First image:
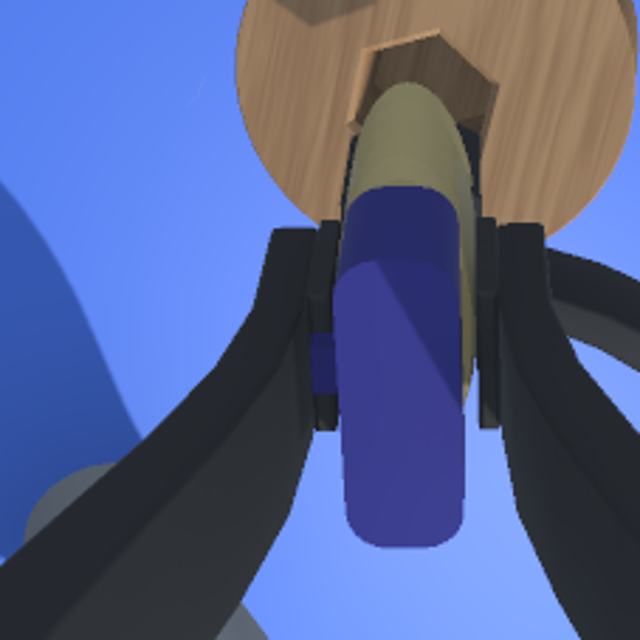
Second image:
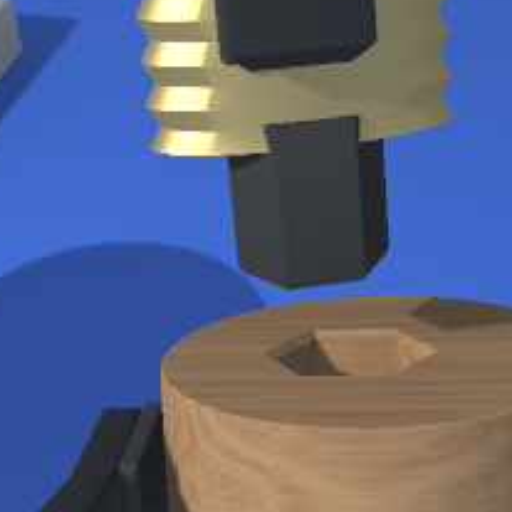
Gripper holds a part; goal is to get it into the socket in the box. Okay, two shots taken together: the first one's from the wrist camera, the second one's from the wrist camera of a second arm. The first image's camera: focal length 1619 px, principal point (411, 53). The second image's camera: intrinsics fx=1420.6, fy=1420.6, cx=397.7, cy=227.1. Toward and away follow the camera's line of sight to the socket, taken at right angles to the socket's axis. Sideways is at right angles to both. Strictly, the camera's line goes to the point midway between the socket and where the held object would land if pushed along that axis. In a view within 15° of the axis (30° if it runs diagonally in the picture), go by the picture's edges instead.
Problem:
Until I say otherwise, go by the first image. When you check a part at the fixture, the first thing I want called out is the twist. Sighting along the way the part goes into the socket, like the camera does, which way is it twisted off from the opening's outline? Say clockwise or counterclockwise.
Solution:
counterclockwise
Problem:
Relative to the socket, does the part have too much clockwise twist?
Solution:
No.
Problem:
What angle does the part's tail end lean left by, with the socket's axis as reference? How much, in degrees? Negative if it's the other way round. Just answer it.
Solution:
-8
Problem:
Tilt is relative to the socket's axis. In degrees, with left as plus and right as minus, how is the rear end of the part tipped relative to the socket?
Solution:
-8°
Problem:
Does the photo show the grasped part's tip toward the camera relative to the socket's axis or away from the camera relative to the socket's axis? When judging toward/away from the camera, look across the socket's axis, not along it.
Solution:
away
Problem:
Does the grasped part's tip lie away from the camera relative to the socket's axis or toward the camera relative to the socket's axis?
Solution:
away
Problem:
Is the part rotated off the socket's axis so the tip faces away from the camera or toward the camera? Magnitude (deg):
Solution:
0°
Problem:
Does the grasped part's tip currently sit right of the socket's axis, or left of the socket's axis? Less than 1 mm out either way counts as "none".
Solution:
right
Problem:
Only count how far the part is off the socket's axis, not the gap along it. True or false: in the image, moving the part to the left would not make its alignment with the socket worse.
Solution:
True
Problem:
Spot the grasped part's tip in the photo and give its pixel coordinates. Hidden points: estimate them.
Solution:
(417, 166)
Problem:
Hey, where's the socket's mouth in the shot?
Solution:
(421, 104)
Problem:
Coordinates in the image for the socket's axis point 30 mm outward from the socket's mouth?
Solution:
(382, 192)
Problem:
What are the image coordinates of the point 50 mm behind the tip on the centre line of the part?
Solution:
(401, 391)
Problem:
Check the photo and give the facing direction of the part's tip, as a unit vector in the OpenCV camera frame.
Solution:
[0.03, -0.35, 0.94]
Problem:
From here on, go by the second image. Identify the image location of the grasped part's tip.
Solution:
(314, 262)
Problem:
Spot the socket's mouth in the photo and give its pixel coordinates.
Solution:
(350, 351)
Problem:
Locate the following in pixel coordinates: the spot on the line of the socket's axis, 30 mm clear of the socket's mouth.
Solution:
(343, 101)
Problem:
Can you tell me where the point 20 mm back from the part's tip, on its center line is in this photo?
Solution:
(302, 95)
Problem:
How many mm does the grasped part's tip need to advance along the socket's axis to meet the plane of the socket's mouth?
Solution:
11.5 mm
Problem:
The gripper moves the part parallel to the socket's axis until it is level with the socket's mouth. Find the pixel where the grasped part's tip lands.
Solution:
(318, 356)
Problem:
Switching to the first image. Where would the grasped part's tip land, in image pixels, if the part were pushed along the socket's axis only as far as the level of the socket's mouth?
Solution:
(430, 134)
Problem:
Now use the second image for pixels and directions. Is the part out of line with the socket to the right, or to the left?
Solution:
left
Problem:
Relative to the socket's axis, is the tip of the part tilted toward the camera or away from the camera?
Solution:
away
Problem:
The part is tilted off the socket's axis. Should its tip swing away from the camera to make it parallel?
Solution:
no
